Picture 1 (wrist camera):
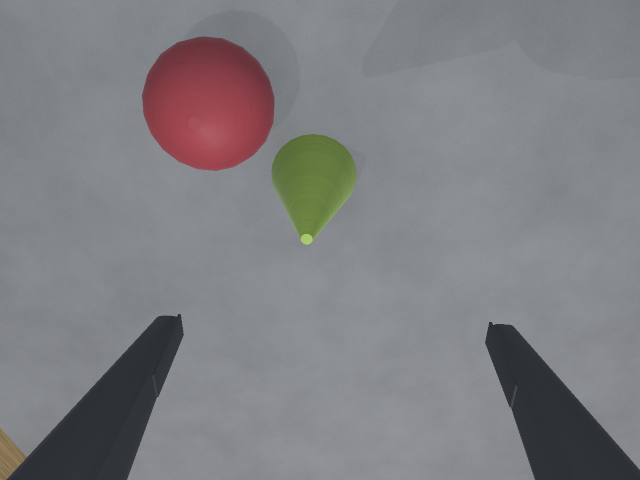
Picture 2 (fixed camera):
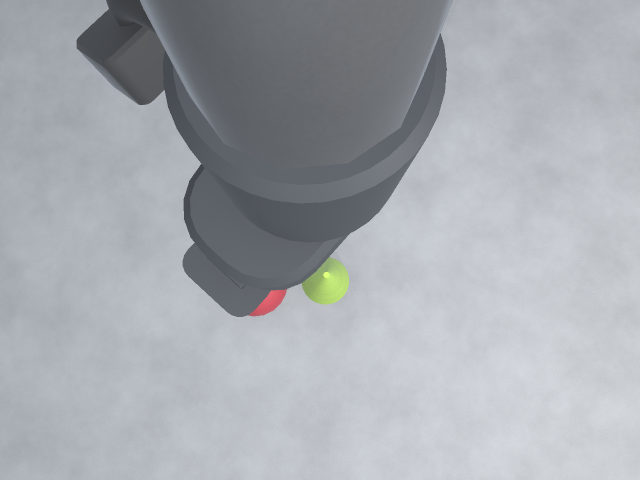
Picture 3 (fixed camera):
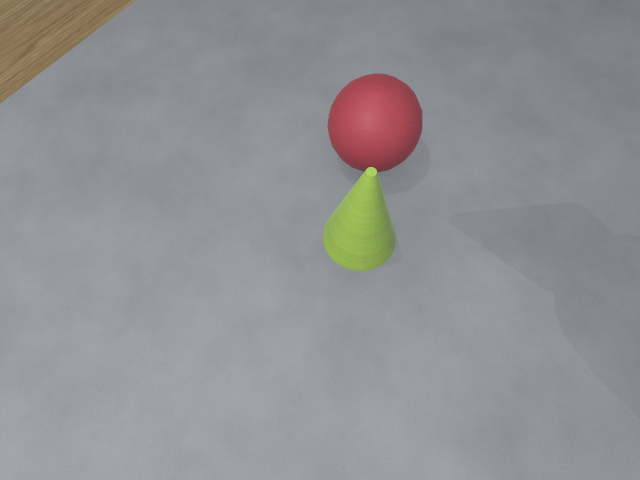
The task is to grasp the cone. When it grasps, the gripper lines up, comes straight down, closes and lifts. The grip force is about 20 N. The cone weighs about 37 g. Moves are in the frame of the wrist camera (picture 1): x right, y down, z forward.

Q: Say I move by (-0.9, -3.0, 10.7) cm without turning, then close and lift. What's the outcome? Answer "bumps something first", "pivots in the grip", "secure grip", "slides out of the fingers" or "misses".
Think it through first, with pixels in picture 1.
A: Open fingertips: (225, 218) and (390, 222)
Their height above the table: 4.8 cm
Way in: clear.
The fingers overlap it by 2.2 cm from their tips.
Width at the pads: 1.6 cm
Once gripped, the pads press on it about 15° from head-on.
Weight: about 37 g
Center of mass: (312, 190), 0.3 cm horizontally from the middle of where it's gripped
The pads can hold that.
Answer: secure grip
